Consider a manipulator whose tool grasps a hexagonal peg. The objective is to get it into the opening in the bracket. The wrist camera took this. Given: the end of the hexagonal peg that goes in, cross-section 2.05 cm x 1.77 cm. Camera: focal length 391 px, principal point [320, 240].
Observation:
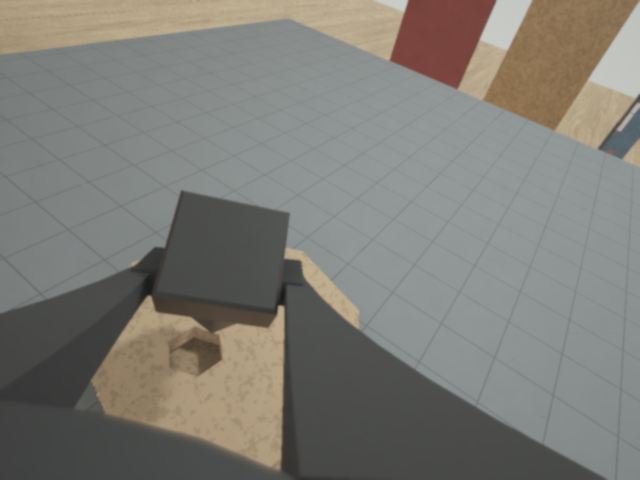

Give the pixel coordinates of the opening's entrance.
[195, 350]

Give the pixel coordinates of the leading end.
[217, 305]

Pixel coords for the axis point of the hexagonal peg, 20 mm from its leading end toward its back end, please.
[220, 286]

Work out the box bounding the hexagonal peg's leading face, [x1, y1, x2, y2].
[192, 282, 240, 329]

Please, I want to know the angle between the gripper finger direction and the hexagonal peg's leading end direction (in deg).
44

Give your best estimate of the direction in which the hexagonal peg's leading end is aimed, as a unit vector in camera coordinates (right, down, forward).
[-0.28, 0.43, 0.86]

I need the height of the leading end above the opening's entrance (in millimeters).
19.8

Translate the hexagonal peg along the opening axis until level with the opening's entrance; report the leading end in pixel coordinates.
[215, 337]

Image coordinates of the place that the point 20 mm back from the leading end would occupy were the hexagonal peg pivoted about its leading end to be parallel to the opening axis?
[218, 266]

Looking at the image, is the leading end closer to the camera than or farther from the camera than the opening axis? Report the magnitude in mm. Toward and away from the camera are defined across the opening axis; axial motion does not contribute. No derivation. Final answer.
5.3 mm farther

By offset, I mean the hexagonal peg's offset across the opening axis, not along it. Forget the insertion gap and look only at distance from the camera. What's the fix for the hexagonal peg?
Move it toward the camera.

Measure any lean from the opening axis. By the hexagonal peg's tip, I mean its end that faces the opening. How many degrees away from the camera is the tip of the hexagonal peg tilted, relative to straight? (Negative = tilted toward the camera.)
21°

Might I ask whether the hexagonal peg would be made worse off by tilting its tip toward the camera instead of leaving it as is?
No

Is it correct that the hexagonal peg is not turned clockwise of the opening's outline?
No

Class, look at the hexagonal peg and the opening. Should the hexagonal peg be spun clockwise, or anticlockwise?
anticlockwise

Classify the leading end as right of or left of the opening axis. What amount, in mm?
7.3 mm right

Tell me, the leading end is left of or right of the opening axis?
Right

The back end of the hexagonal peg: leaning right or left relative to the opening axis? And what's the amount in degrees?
1 degree right

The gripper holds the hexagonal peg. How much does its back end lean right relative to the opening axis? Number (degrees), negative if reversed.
1
